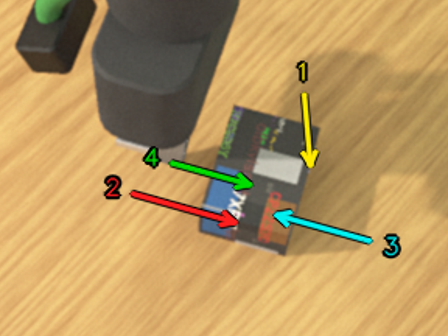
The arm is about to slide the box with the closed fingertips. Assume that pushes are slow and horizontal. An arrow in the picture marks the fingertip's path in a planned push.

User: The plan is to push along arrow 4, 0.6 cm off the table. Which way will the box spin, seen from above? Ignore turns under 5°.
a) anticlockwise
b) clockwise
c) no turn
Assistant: c
